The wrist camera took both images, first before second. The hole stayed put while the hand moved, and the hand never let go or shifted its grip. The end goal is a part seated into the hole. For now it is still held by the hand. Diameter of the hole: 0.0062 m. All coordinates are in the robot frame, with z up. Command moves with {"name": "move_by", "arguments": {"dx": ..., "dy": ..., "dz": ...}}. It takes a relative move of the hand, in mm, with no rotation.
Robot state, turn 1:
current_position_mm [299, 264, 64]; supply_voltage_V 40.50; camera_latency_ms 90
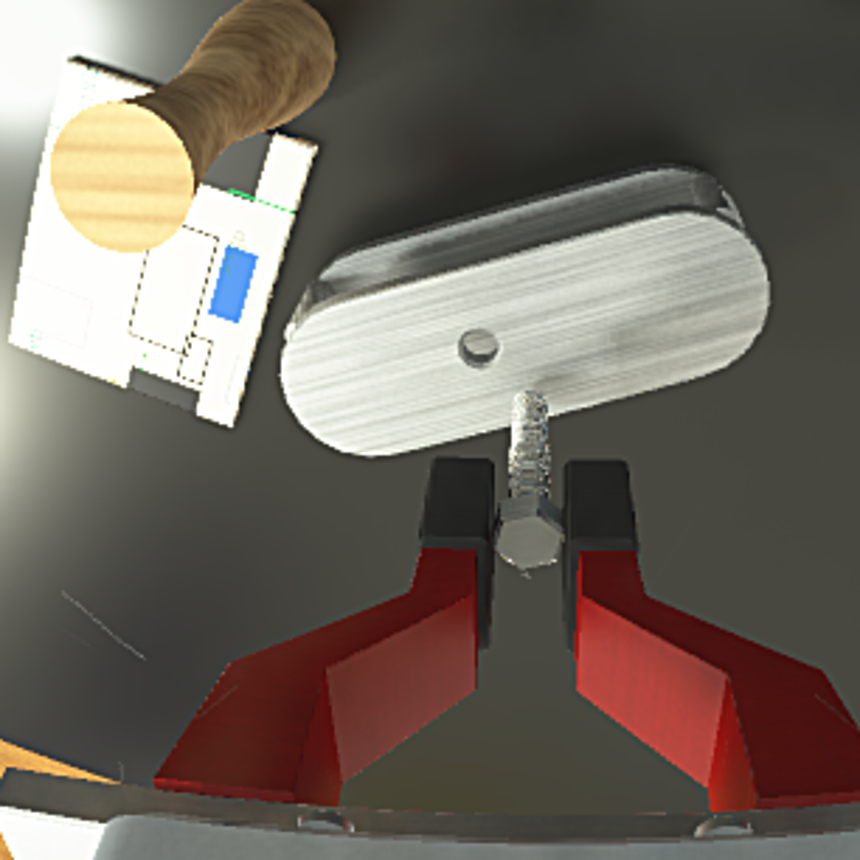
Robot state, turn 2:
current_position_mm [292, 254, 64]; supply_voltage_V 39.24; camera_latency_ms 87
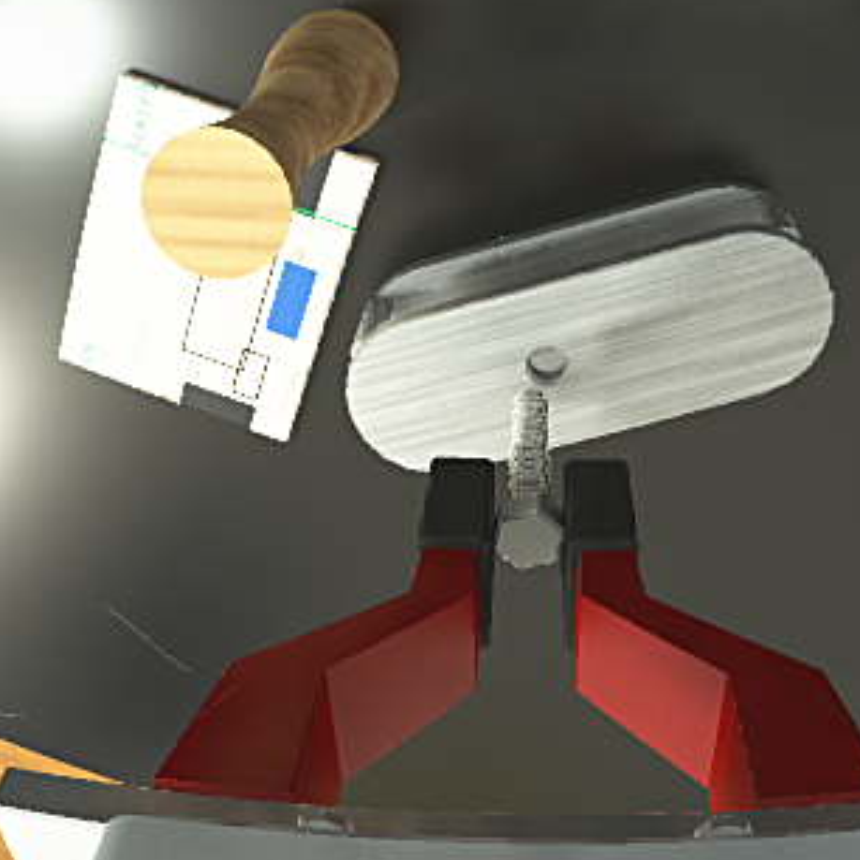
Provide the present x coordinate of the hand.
292 mm

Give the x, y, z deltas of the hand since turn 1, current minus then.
[-7, -10, 0]

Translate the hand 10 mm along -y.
{"name": "move_by", "arguments": {"dx": 0, "dy": -10, "dz": 0}}

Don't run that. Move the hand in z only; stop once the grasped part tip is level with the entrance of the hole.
{"name": "move_by", "arguments": {"dx": 0, "dy": 0, "dz": -4}}
